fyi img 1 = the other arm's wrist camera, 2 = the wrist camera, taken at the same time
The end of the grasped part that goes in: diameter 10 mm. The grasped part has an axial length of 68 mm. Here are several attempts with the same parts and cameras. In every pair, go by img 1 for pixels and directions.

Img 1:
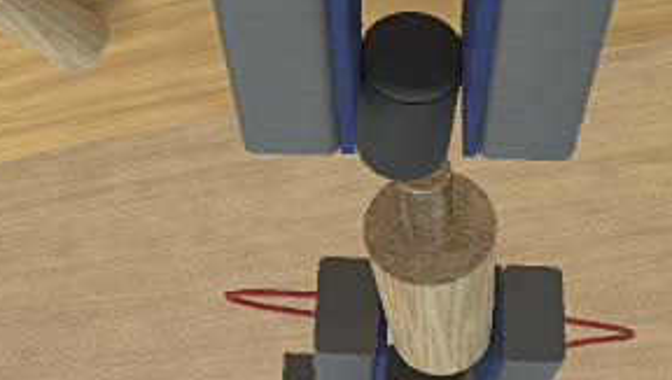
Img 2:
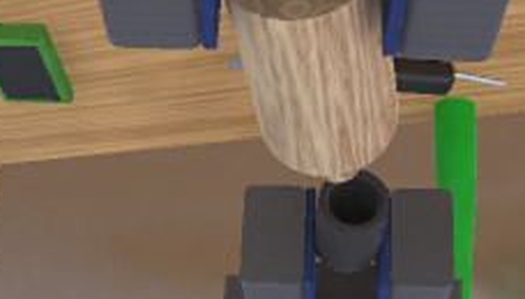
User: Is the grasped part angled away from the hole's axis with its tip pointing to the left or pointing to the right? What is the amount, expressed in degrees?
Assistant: left, 8°
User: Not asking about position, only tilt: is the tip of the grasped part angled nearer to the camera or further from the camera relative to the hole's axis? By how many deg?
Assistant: 0°
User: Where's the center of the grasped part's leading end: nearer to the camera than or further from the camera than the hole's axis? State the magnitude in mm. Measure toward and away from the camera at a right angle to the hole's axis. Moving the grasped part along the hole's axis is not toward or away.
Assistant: further, 3.2 mm
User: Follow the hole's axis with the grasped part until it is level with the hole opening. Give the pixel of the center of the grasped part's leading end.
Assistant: (428, 128)
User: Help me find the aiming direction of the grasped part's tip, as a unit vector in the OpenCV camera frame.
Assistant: [-0.10, -0.48, -0.87]
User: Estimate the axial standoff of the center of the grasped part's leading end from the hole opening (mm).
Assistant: 12.3 mm

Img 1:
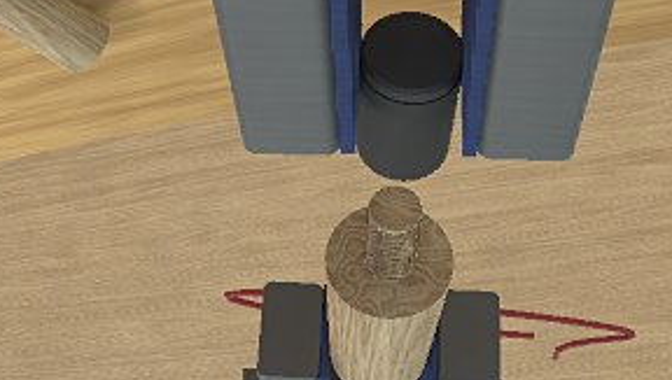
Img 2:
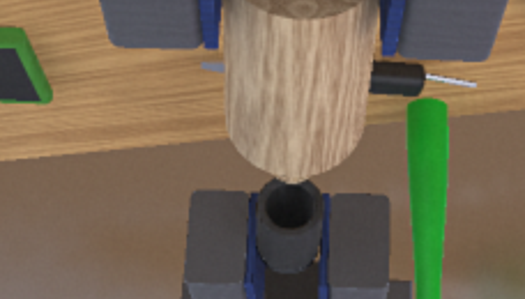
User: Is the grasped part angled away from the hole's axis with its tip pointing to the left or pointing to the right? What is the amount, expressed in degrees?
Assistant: 0°
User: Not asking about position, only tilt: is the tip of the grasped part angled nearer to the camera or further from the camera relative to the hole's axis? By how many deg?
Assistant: 0°
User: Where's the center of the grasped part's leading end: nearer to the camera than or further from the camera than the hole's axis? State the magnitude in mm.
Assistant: 0.0 mm
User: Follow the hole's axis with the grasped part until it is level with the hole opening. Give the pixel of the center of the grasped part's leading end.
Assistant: (402, 142)
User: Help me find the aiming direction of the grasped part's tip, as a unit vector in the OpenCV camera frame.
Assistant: [0.04, -0.46, -0.88]
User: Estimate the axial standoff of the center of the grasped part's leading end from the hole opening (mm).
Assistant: 21.8 mm

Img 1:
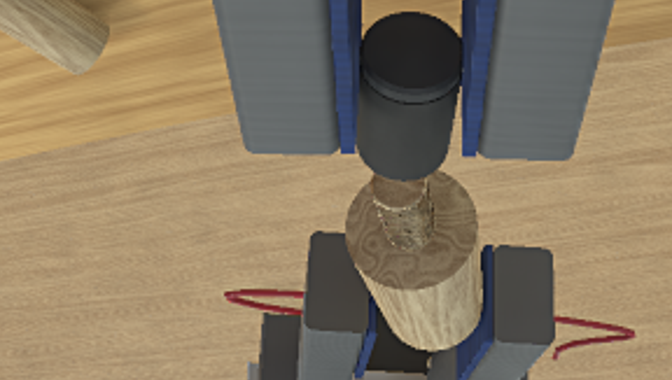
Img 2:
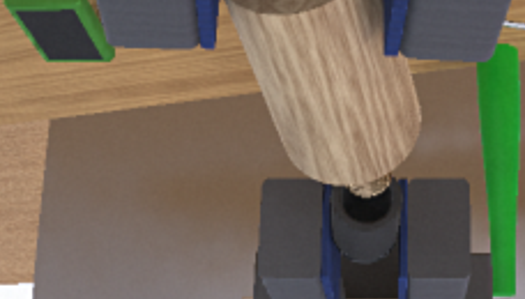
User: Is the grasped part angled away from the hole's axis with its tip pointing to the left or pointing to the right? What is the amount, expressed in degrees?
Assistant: left, 9°
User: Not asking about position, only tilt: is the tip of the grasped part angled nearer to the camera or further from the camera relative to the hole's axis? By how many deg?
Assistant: nearer, 7°
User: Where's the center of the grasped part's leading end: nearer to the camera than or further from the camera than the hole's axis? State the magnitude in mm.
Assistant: 0.0 mm
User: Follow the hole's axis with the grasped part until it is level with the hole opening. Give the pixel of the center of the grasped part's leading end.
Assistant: (402, 142)
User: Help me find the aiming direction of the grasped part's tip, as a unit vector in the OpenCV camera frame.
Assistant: [-0.14, -0.35, -0.92]
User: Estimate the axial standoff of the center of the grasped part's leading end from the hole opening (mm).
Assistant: 12.9 mm
